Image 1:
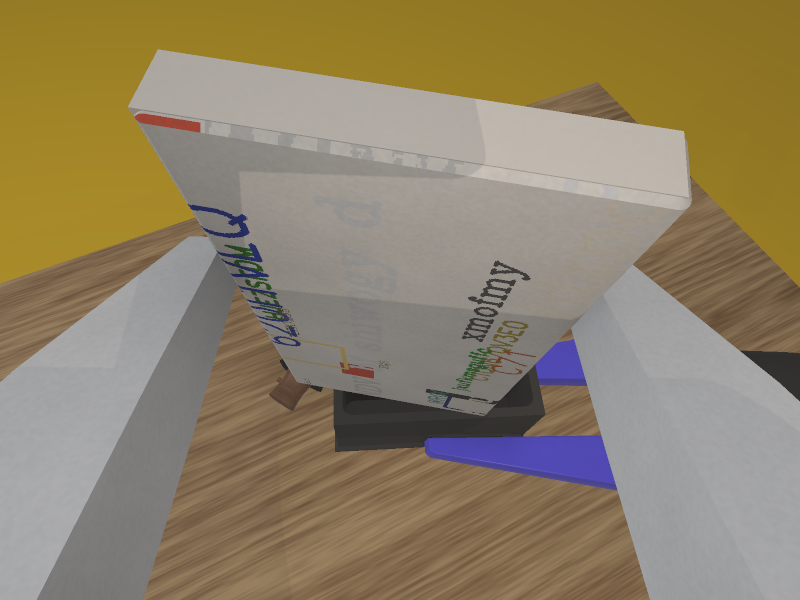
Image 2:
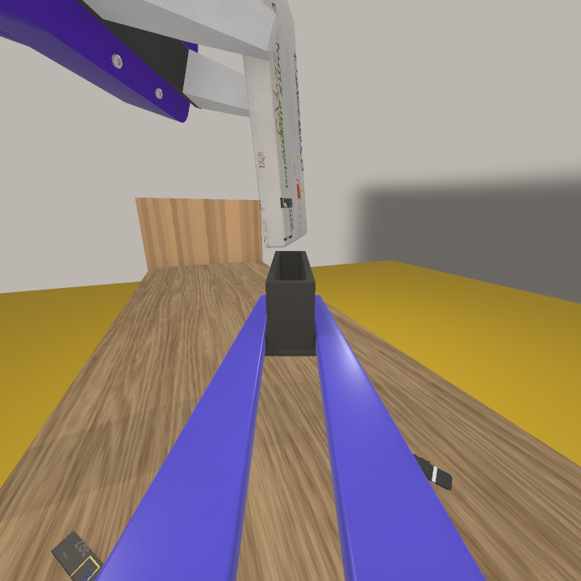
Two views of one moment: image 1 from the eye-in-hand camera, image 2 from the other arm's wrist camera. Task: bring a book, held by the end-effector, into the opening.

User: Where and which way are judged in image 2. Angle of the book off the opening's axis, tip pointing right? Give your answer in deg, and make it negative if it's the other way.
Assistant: 5
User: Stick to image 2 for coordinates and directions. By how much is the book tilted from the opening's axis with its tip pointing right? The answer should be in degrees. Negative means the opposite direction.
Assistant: 5
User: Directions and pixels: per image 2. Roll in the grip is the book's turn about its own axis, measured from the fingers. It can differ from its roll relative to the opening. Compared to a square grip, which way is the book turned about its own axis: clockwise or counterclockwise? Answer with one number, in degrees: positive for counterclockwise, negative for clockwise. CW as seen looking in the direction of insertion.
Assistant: -9
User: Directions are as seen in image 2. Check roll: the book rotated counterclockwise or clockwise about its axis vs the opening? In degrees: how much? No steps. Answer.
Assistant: Clockwise, 13°
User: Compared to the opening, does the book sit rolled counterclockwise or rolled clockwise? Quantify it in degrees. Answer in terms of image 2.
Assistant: Clockwise, 13°
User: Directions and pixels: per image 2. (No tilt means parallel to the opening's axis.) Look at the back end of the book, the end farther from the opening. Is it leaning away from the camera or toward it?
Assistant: Away
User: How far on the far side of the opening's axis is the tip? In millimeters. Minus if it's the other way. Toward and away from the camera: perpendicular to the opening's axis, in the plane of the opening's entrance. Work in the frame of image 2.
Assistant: 16.8
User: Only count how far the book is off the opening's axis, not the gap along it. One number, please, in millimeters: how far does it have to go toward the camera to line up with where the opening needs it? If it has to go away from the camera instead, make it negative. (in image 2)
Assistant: +16.8 mm
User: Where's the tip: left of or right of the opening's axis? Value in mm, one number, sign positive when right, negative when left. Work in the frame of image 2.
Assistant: -0.3
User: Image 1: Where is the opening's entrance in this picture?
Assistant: (438, 390)
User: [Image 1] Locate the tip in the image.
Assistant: (392, 383)
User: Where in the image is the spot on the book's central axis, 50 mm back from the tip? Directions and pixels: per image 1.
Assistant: (396, 332)
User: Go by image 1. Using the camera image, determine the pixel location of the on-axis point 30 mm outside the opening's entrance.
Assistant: (449, 358)
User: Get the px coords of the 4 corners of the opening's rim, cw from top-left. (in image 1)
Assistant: (342, 374), (527, 366), (534, 406), (342, 415)
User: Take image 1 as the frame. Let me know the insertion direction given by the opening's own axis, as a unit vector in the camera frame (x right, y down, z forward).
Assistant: [-0.05, 0.48, 0.88]
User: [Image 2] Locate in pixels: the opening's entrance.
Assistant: (290, 262)
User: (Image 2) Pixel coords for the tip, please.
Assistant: (289, 239)
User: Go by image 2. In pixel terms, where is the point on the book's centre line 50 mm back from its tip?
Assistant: (282, 150)
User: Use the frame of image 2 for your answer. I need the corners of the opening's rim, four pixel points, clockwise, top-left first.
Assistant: (279, 251), (301, 251), (307, 280), (273, 280)
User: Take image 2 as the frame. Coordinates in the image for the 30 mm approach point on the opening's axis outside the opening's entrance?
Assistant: (290, 207)
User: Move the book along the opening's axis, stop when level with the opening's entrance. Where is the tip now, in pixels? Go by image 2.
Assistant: (289, 256)
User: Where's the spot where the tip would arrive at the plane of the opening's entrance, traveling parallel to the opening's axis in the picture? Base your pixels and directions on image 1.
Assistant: (391, 393)
